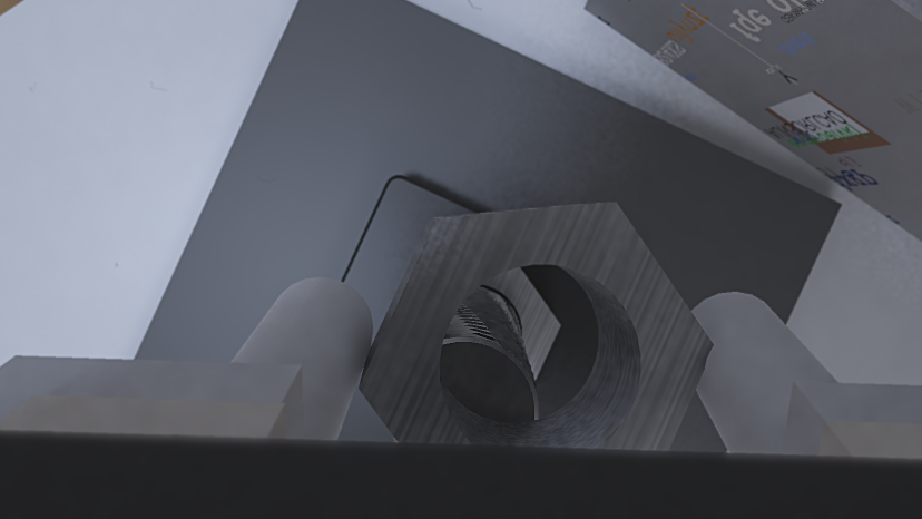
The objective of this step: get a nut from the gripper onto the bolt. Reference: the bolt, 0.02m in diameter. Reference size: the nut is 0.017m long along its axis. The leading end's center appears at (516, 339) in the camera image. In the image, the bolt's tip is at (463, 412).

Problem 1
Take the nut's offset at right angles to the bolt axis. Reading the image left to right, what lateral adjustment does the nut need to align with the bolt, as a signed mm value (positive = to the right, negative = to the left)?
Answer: -6.6 mm
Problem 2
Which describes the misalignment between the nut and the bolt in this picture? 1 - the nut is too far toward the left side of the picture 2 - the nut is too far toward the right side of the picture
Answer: 2
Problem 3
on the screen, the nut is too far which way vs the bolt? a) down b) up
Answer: b
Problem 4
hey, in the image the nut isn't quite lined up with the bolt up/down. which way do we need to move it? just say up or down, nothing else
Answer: down
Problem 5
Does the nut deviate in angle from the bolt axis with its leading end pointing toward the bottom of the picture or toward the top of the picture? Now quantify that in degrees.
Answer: 0 degrees
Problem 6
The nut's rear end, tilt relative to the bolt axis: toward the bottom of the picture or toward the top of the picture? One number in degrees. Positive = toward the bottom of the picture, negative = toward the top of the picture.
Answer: 0
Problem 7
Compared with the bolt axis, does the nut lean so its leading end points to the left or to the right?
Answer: Left
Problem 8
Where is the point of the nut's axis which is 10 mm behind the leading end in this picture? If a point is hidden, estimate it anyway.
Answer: (530, 353)
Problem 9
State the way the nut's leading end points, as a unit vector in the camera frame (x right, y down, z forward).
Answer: [-0.13, -0.01, 0.99]
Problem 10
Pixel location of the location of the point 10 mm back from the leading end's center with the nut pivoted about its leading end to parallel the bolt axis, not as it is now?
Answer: (520, 354)
